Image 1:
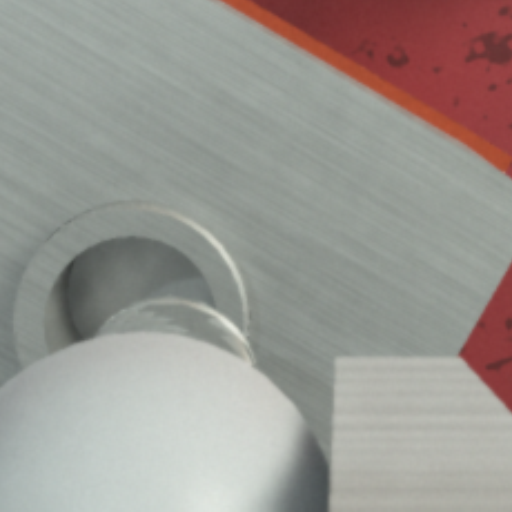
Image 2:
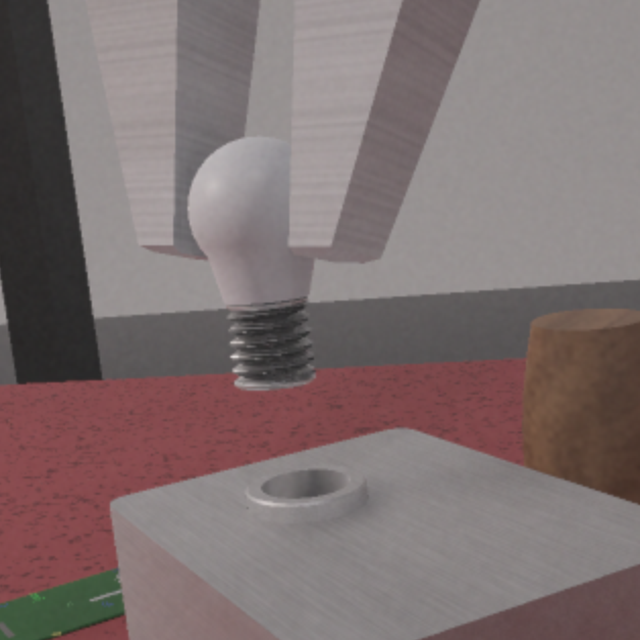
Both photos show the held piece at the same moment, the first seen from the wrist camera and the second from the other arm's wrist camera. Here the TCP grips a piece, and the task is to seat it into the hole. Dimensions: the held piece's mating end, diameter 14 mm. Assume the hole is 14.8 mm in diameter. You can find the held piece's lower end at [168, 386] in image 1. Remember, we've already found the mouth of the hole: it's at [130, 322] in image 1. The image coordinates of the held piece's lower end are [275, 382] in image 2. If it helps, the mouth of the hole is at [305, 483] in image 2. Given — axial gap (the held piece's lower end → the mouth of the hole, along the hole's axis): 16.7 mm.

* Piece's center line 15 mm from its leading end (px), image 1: [154, 457]
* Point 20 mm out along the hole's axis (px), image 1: [101, 381]
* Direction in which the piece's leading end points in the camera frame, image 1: [-0.05, -0.02, 1.00]
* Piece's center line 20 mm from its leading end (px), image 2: [263, 261]
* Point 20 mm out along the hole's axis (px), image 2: [292, 365]
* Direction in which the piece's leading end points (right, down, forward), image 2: [0.10, 0.98, 0.15]
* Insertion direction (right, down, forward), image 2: [0.12, 0.97, 0.20]
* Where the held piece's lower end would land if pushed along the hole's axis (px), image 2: [286, 478]
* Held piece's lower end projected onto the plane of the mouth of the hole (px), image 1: [184, 336]
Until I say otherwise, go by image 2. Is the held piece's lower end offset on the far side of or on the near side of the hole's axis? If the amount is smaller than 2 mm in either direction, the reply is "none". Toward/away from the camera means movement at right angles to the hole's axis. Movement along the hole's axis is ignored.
Far side
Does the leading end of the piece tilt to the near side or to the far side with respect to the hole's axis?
Near side
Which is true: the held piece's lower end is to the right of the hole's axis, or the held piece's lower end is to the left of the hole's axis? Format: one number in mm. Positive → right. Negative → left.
-3.1
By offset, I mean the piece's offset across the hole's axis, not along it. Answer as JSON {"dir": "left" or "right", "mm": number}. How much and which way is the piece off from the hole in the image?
{"dir": "left", "mm": 3.1}
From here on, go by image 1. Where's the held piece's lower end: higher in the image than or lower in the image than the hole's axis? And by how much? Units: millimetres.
1.2 mm lower
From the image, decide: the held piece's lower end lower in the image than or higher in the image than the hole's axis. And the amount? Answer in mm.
1.2 mm lower
